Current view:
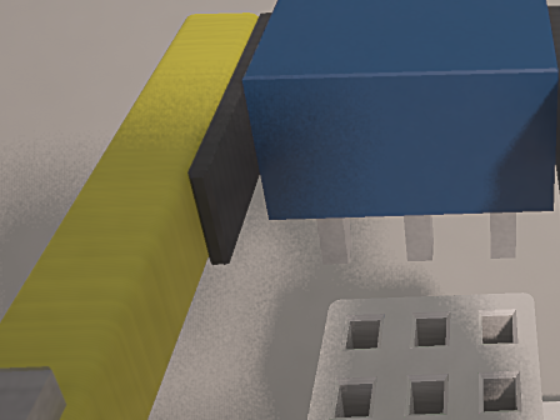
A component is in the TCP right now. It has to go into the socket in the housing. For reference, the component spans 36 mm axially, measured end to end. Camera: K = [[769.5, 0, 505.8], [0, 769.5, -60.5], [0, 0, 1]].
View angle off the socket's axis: 35°
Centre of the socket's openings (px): (428,360)
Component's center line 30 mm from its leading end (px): (411,56)
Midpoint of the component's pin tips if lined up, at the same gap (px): (417,219)
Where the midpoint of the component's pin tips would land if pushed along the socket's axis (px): (433,360)
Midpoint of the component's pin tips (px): (423,219)
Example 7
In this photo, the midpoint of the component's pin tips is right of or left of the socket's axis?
Right
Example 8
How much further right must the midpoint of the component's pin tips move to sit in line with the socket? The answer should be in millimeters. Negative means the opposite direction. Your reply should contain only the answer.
-0.8
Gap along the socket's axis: 32.8 mm
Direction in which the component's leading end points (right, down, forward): [0.00, 0.90, 0.44]
